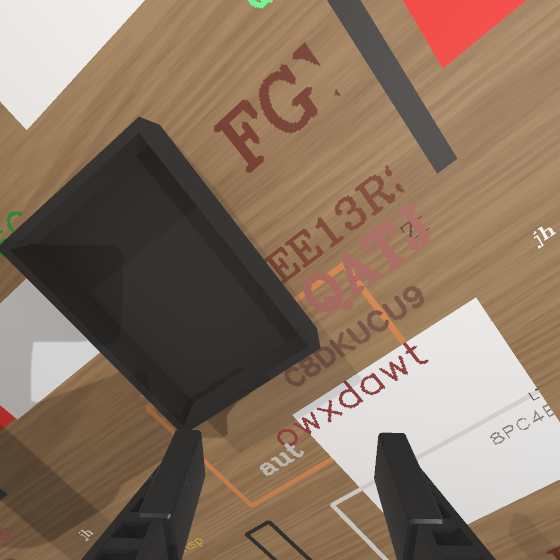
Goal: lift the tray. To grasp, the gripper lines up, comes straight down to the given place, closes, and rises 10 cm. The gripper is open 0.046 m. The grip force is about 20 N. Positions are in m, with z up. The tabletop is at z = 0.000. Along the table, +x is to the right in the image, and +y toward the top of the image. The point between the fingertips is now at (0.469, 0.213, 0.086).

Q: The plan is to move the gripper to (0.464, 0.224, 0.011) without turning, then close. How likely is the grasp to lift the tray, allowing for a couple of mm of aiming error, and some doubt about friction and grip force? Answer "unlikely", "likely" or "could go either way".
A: likely

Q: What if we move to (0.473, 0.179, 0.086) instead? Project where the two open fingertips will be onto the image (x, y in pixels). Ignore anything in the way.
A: (225, 544) and (379, 548)

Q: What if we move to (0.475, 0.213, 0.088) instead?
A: (226, 459) and (402, 462)
